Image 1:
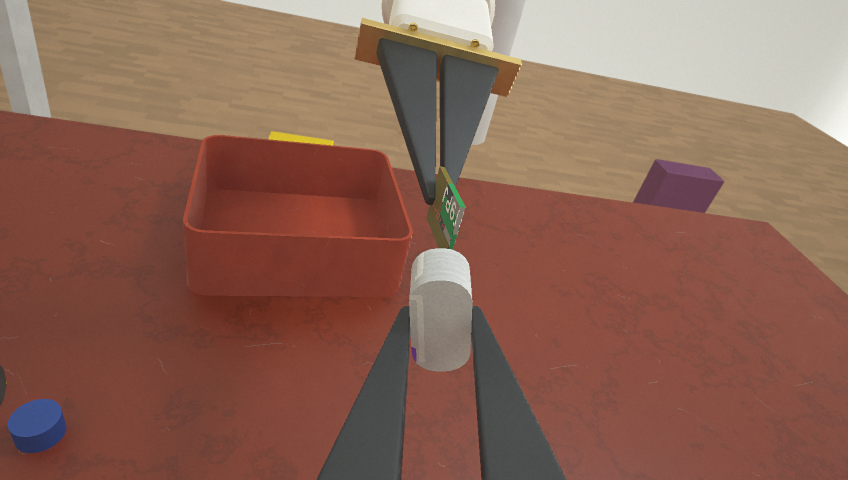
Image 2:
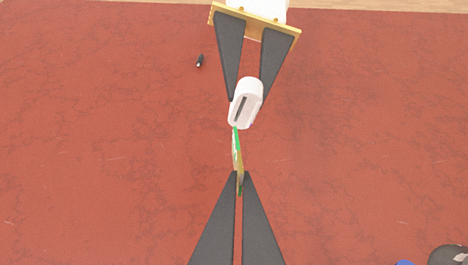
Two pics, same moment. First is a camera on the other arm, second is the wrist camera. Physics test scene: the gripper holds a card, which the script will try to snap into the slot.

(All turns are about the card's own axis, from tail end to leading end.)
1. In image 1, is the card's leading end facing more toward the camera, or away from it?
toward
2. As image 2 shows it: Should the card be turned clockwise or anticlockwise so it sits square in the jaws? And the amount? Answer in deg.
2.2° anticlockwise
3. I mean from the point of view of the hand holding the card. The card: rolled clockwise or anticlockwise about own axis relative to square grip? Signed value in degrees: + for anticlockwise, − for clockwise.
-2.2
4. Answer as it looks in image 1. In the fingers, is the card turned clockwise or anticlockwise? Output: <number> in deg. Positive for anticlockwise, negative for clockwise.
+2.2
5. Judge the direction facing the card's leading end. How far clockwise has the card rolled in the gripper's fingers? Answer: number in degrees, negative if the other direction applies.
-2.2
